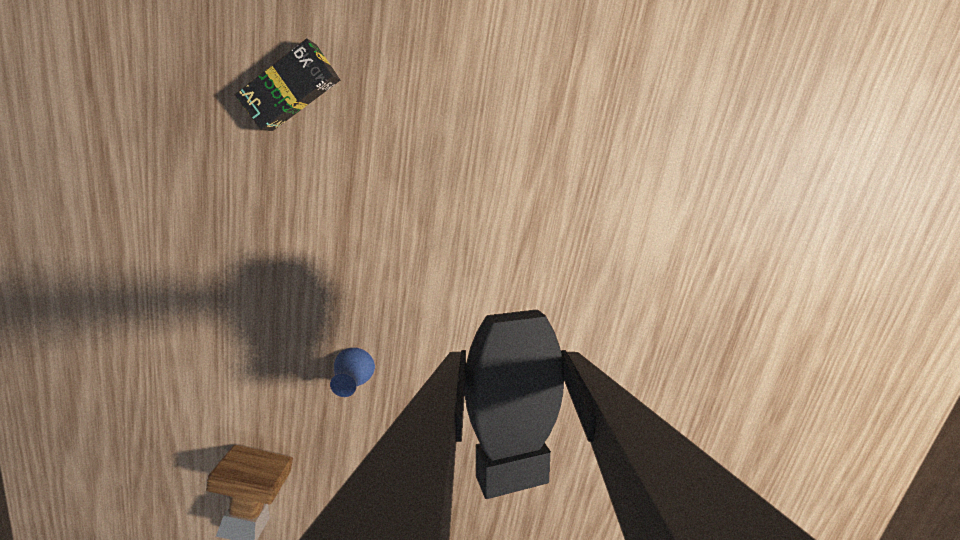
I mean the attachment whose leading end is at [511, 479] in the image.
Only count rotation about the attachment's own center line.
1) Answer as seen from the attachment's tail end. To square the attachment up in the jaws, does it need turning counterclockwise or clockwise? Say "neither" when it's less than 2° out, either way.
clockwise
